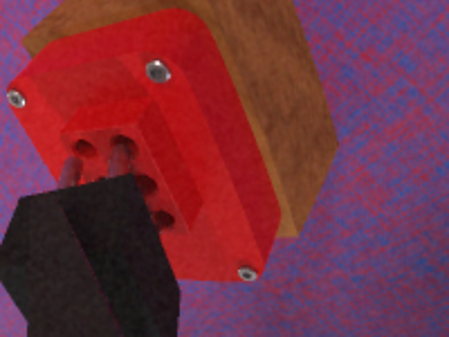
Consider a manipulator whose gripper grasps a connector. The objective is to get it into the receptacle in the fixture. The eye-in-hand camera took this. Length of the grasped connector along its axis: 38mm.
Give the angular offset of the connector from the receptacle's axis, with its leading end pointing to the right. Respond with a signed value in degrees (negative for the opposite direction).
-15

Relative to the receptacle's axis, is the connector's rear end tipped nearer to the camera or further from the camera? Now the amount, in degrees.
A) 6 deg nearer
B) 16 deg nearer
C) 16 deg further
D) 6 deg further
B

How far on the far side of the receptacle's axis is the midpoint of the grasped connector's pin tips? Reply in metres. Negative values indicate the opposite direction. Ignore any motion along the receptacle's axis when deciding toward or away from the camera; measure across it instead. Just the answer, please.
0.0009

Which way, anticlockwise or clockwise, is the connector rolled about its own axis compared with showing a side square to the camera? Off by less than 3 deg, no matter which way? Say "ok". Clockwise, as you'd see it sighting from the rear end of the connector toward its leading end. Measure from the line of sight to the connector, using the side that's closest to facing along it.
Anticlockwise

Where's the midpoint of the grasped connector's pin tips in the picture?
(114, 196)

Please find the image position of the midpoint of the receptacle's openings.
(124, 186)

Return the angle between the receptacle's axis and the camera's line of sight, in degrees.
53

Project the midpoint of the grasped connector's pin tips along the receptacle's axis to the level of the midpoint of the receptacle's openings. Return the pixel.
(120, 186)

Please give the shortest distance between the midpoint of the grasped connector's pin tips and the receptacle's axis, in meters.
0.0012
